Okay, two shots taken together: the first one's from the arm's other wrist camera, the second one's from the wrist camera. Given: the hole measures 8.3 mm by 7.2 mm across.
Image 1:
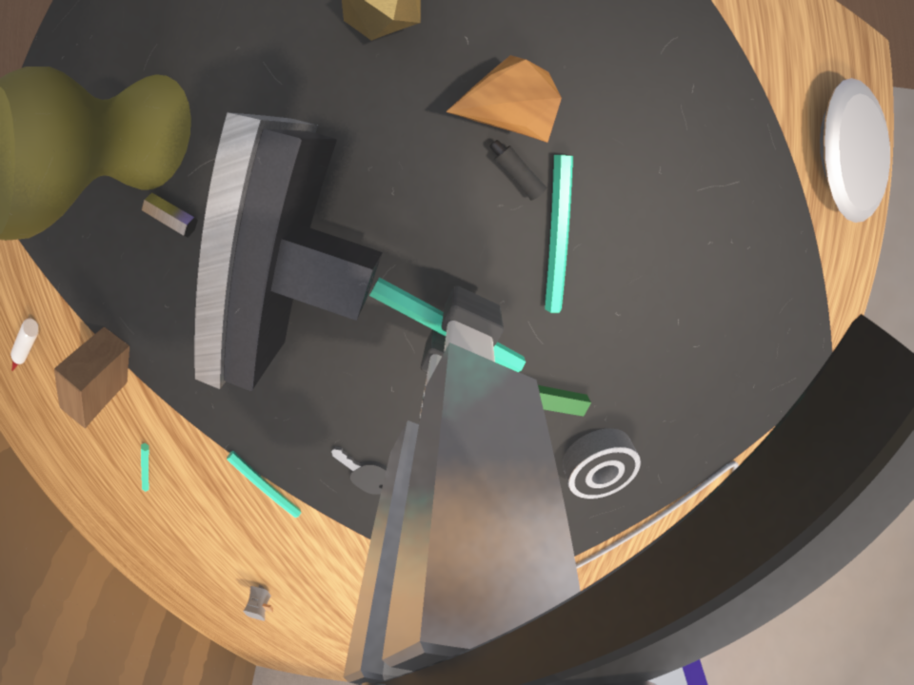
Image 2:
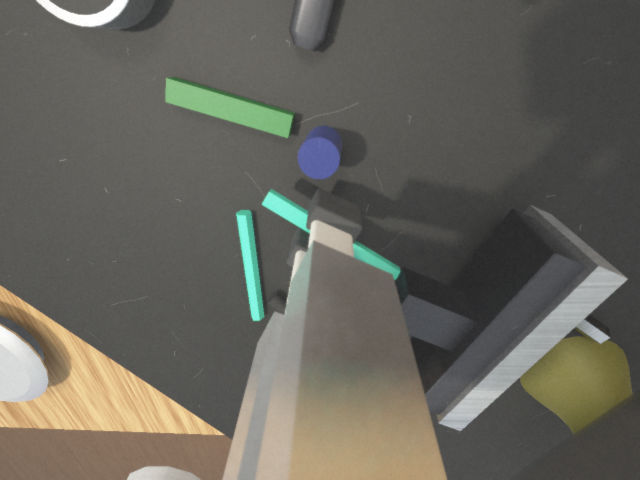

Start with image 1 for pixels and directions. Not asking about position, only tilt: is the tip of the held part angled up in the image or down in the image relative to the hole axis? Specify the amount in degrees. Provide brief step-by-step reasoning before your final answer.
Tip at (374, 286)
50 mm back along its center line: (492, 349)
If it were straight, that would be at (503, 332)
The difference has a component of 20.5 px down in the image
At about 2.66 px/mm, that's 20.5 / 2.66 = 7.7 mm
Its rear end leans asin(7.7 / 50) = 9° that way, so its tip points up in the image
Answer: up, 9 degrees
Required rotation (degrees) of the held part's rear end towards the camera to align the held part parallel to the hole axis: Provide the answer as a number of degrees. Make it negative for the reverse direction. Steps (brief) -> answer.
If it were straight, the held part would be seen about 87° from end-on
It's seen about 91° from end-on
Its rear end leans 91 - 87 = 4° farther from the camera, so its tip points closer to the camera
Answer: 4
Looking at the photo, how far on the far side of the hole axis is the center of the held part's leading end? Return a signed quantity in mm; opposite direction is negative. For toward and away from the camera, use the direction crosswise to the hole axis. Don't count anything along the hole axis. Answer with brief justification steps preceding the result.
Image 1: tip at (374, 286), hole at (369, 284)
Image 2: tip at (395, 274), hole at (395, 295)
Let g be the gap along the axis, d the offset away from image 1's camera, and s the offset downward in image 1
s ≈ 0.0 mm
In image 1 it looks 1.7 mm out along the axis: 1.0 g + 0.06 d = 1.7
In image 2 it looks -8.5 mm across the axis (down is positive): -0.83 d - 0.56 s = -8.5
Solving: g = 1.1 mm, d = 10.2 mm
Answer: 10.2
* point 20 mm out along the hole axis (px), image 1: (427, 305)
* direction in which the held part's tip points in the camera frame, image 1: [-0.85, -0.45, -0.28]
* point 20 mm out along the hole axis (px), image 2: (350, 278)
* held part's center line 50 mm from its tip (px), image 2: (295, 214)
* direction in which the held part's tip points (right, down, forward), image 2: [0.84, 0.50, 0.18]
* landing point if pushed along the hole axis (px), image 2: (397, 275)
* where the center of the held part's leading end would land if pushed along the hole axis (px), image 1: (371, 285)
